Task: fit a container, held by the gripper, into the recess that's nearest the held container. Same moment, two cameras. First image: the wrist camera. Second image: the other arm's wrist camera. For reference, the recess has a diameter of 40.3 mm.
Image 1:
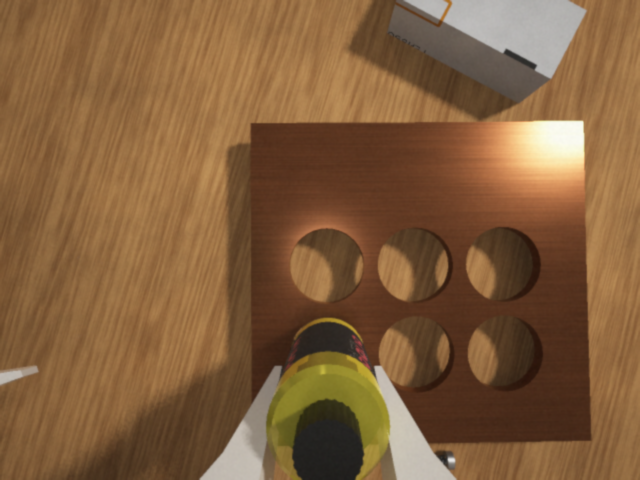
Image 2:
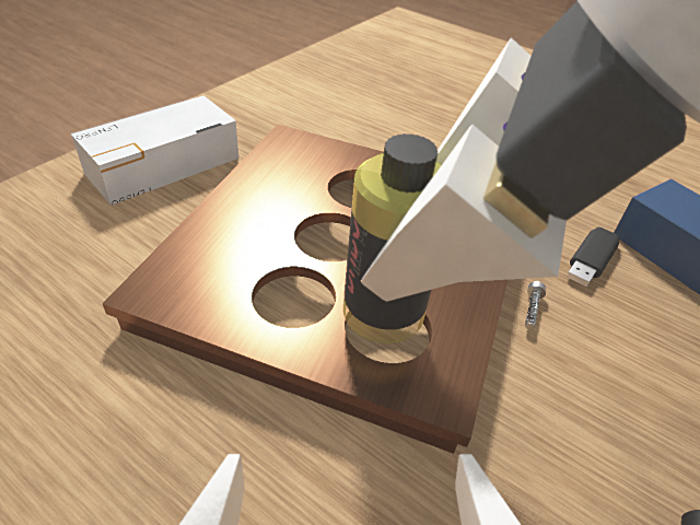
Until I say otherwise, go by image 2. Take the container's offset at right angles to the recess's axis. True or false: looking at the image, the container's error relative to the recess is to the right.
False
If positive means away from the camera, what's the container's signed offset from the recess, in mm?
+0.8 mm
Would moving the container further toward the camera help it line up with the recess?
Yes
